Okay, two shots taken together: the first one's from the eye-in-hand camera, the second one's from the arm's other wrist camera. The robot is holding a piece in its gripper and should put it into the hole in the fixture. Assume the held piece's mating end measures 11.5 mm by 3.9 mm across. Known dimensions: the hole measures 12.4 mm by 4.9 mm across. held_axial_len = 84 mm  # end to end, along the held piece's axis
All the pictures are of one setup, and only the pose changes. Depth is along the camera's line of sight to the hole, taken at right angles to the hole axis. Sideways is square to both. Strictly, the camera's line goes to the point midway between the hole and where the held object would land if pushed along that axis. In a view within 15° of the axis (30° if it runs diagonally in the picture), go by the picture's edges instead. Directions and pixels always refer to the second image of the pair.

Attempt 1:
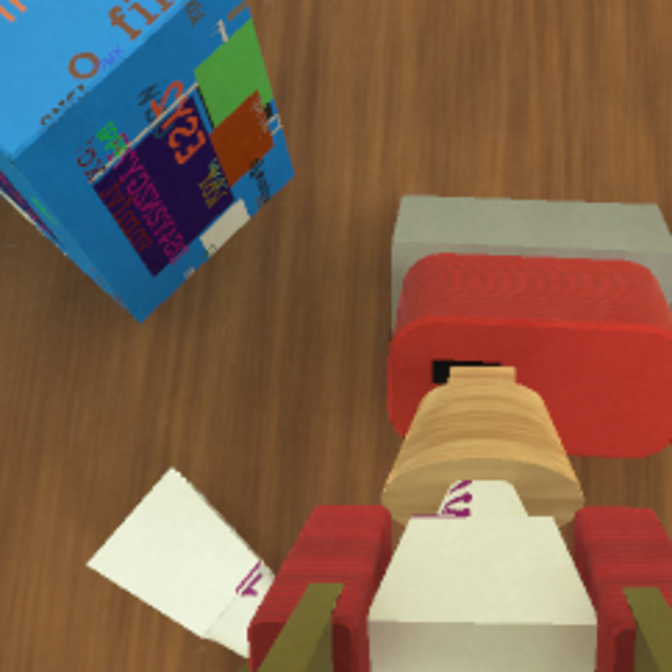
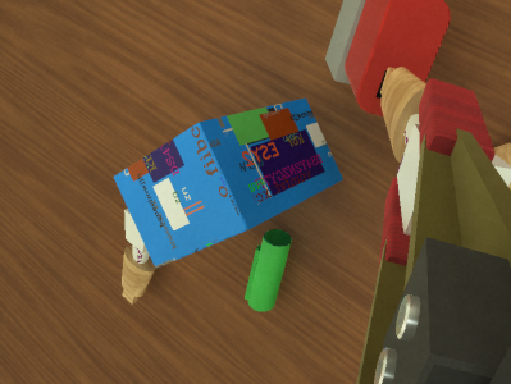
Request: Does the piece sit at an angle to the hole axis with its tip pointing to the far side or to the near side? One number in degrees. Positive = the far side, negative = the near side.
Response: 0

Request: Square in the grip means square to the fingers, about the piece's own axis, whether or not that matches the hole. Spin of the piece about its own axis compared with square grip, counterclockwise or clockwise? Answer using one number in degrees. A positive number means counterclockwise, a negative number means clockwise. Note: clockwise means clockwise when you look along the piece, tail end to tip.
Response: 0

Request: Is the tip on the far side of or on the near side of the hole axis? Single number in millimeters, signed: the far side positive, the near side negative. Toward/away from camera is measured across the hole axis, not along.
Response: -2.1
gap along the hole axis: 1.5 mm

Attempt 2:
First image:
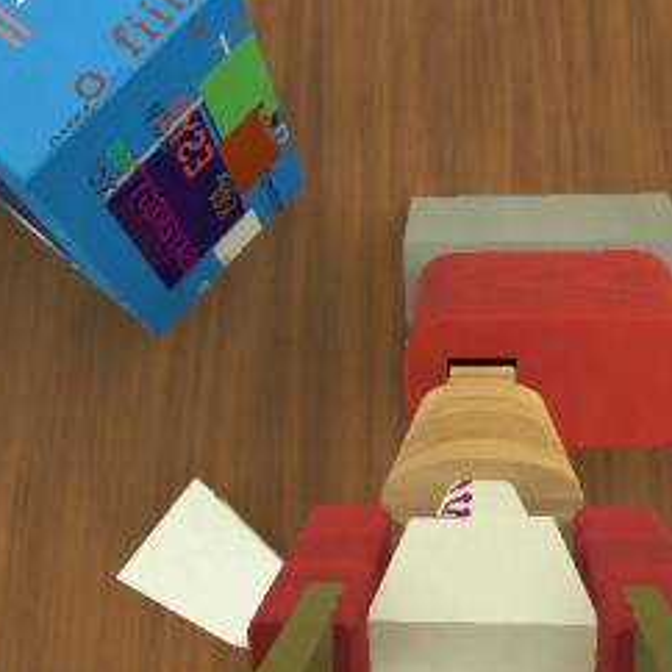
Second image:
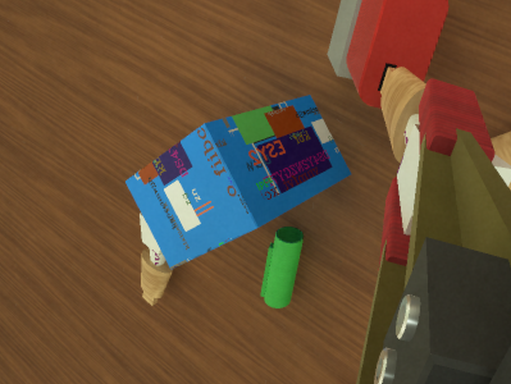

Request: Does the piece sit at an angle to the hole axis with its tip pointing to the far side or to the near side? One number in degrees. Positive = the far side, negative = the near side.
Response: 0

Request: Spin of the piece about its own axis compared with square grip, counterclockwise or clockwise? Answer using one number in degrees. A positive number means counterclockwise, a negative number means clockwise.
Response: 0

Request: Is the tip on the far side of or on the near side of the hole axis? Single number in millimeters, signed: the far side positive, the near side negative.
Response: 0.0
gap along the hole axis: 2.5 mm

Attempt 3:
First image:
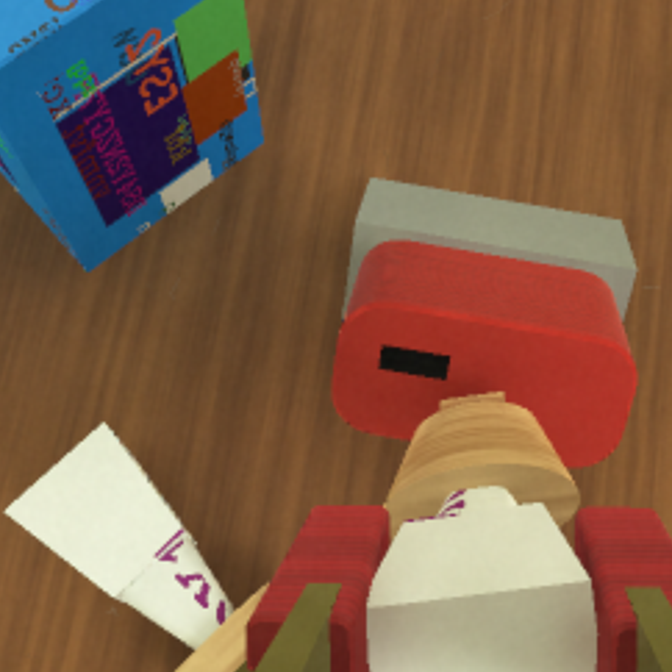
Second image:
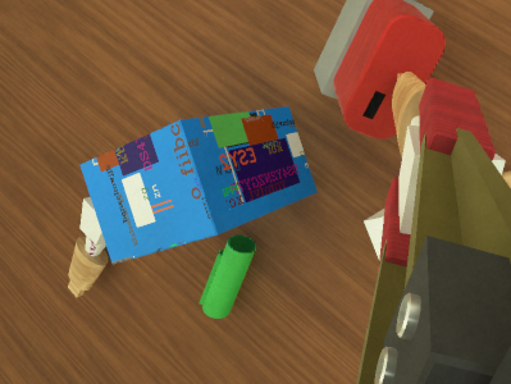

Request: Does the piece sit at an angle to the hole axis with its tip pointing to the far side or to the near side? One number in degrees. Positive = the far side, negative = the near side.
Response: 5

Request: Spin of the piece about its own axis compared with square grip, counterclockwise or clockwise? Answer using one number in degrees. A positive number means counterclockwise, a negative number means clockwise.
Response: 8

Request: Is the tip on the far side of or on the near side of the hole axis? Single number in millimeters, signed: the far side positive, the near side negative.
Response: -2.2
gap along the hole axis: 0.5 mm

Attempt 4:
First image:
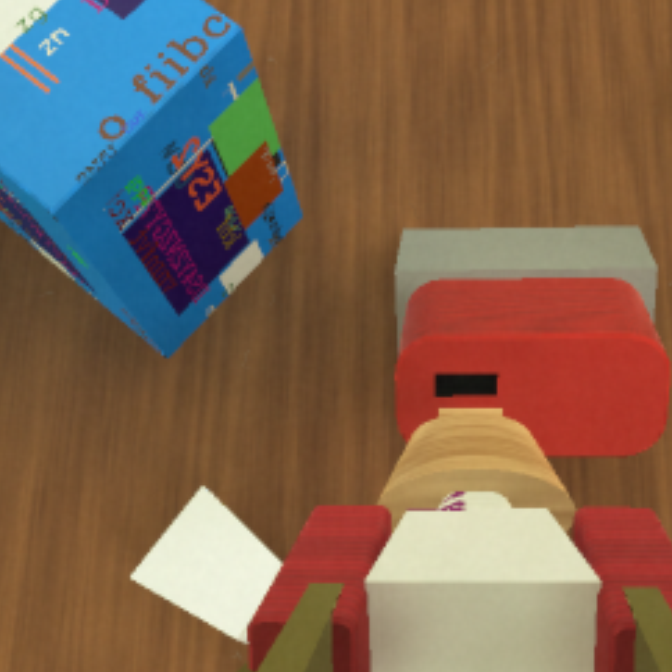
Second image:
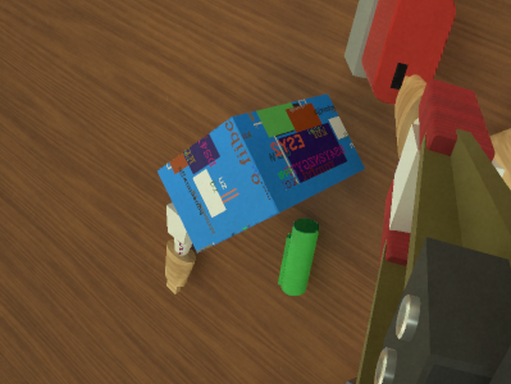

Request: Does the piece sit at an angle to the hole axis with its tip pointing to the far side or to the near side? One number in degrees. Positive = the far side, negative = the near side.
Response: 5

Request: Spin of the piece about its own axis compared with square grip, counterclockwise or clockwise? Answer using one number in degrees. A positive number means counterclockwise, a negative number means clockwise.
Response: 0

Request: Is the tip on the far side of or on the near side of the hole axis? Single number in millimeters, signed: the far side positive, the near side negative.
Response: -1.7
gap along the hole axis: 18.1 mm
